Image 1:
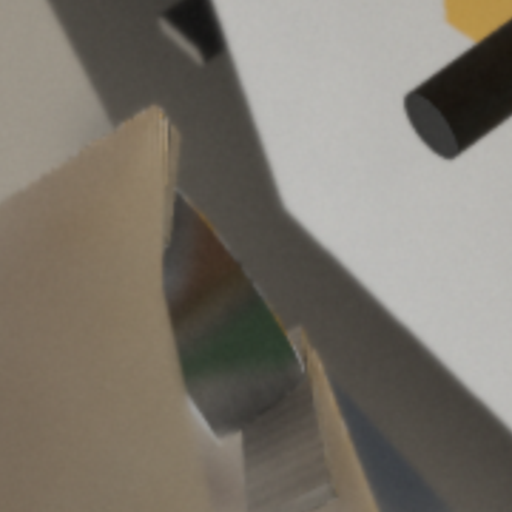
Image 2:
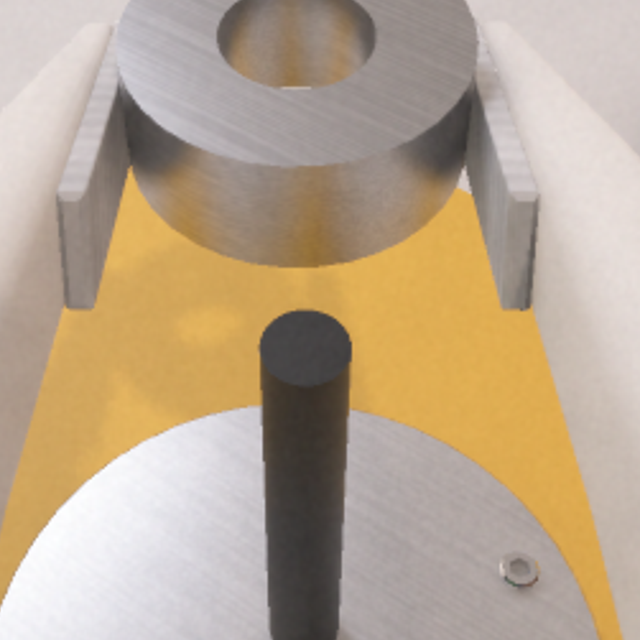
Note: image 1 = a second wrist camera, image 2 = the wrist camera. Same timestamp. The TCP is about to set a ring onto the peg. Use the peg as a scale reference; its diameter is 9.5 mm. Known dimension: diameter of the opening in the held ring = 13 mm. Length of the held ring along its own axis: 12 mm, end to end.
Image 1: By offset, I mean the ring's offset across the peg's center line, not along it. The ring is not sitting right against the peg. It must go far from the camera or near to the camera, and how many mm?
Near to the camera, by 1.2 mm.
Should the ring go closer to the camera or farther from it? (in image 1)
Closer
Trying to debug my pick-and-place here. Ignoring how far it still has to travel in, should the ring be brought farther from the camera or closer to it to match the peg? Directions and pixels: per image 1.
Closer
